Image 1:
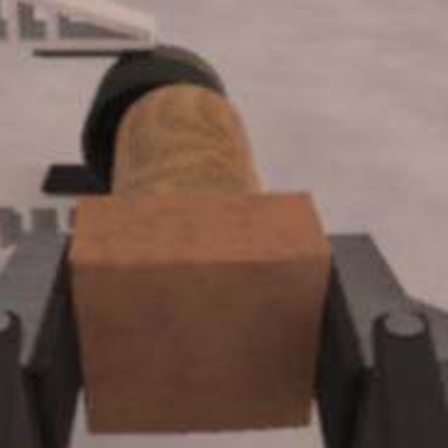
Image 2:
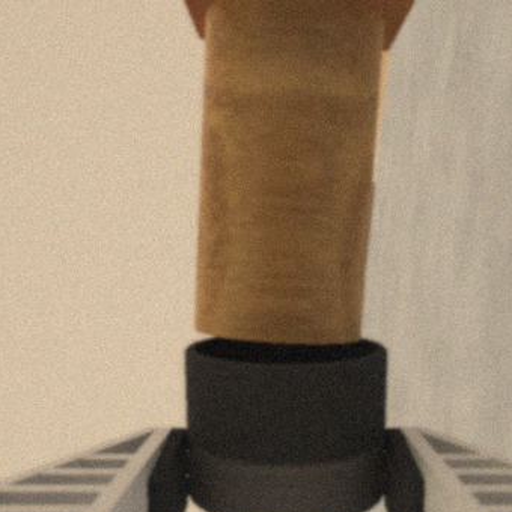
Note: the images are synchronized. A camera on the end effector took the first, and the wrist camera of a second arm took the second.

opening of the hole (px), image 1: (156, 148)
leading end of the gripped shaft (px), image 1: (182, 145)
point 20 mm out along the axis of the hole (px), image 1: (150, 191)
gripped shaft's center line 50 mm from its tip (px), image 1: (195, 293)
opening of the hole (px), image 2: (286, 346)
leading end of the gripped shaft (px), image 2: (277, 333)
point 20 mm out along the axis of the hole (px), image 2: (286, 215)
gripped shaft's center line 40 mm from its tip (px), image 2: (292, 73)
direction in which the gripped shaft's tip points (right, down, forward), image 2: [-0.06, 0.98, 0.19]
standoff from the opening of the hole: 1.3 mm
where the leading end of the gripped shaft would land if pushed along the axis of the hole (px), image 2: (277, 340)
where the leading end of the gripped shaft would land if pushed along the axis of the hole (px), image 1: (182, 142)
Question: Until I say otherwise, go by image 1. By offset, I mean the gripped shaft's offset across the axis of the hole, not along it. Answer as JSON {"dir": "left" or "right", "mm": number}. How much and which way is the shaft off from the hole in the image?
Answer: {"dir": "right", "mm": 5.4}
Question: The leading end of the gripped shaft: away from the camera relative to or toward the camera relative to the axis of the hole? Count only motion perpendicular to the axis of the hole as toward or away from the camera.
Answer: toward
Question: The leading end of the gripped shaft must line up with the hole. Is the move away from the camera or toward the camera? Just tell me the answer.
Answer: away
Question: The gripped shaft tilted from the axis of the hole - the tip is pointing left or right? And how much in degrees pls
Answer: left, 3.6°
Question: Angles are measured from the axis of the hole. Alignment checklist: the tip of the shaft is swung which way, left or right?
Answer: left
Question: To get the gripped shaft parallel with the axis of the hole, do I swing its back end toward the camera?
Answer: yes
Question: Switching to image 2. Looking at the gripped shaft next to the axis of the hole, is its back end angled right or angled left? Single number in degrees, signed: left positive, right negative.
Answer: -3.4
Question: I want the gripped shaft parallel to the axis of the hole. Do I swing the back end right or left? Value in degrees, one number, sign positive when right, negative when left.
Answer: -3.4
